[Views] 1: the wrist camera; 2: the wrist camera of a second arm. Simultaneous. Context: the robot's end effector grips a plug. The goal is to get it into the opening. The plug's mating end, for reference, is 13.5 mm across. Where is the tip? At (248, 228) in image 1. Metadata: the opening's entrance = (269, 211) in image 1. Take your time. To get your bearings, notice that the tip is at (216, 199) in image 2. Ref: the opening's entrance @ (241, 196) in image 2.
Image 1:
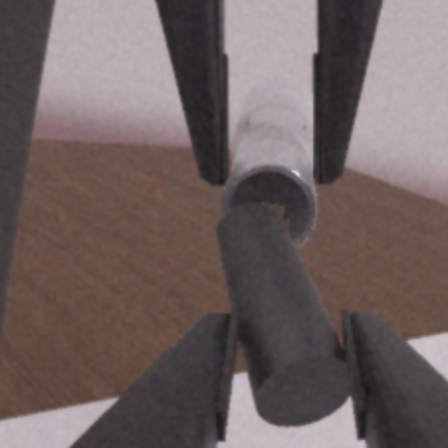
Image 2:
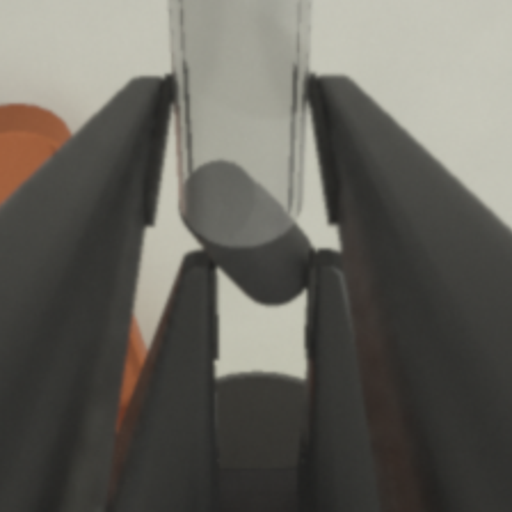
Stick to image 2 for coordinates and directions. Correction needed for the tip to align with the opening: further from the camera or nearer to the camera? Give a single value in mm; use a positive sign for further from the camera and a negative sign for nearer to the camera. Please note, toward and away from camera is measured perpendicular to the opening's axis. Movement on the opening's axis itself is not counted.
-2.3

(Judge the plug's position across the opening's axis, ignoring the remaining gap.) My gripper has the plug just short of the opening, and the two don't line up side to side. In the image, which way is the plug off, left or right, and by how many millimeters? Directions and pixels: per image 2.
Left, 3.4 mm

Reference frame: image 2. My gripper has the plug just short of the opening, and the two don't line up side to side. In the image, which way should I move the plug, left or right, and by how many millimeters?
Right, 3.4 mm

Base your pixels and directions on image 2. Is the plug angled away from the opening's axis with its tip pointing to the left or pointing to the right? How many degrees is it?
15° left

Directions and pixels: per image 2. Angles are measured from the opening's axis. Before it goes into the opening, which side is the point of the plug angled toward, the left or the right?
It's angled toward the left.

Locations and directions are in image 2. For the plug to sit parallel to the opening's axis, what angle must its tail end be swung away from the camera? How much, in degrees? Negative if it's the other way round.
-23

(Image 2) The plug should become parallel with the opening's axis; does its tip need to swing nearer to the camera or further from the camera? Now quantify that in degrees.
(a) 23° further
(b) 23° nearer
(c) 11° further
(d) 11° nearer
a

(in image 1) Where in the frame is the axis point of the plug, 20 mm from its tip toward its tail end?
(277, 311)

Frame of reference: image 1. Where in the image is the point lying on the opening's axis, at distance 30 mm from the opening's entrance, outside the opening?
(264, 269)

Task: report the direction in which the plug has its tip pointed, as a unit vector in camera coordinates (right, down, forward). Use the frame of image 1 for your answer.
[-0.27, -0.56, 0.78]

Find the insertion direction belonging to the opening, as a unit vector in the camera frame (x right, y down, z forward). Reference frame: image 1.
[-0.01, -0.22, 0.98]

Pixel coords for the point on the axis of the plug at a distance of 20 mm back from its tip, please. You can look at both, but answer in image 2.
(251, 237)

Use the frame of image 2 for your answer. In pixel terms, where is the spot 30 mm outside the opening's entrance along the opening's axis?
(241, 331)

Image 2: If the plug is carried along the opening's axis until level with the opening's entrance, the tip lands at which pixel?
(216, 183)

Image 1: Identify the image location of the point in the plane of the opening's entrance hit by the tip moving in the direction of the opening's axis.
(249, 223)

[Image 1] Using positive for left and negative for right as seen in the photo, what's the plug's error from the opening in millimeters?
+3.1 mm

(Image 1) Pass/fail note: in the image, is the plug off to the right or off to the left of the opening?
Off to the left
